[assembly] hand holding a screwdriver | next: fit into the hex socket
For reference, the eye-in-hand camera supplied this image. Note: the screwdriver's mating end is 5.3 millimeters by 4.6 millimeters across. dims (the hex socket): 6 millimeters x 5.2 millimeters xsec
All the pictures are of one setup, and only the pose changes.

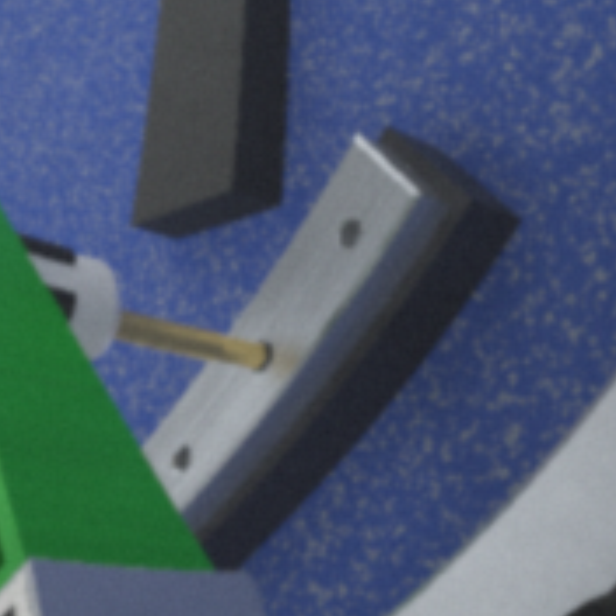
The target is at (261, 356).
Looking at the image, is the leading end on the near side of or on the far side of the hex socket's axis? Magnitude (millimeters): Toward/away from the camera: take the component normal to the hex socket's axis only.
0.0 mm

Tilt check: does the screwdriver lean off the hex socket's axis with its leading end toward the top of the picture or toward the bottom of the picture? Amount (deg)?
0 deg
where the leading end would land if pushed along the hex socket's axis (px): (261, 356)

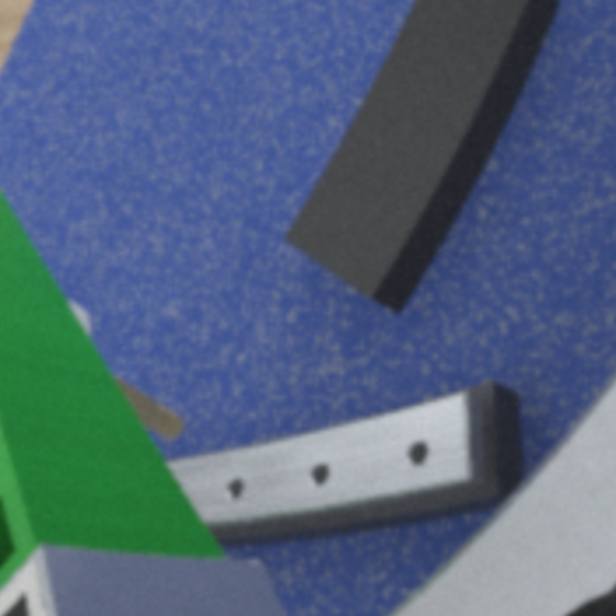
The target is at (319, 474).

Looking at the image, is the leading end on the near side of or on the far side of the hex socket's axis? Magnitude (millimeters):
11.5 mm to the near side

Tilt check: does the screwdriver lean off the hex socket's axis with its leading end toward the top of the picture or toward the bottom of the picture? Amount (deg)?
8 deg down
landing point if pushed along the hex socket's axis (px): (354, 481)

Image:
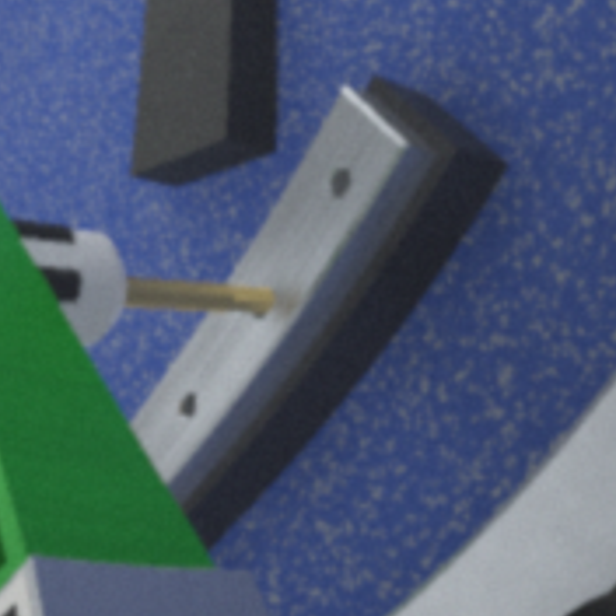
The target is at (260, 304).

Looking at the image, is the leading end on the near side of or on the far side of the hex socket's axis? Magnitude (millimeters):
3.9 mm to the near side

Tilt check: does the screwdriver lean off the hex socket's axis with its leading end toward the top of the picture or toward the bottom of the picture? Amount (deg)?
5 deg up
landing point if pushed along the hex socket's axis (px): (273, 300)
